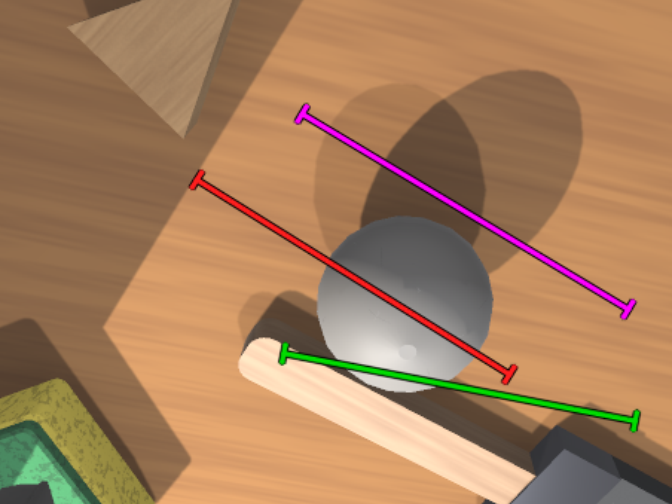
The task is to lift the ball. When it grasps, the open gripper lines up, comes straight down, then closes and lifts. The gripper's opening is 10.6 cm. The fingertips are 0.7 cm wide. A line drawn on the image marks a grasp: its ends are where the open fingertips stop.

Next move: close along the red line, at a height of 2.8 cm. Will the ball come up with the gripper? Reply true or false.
true
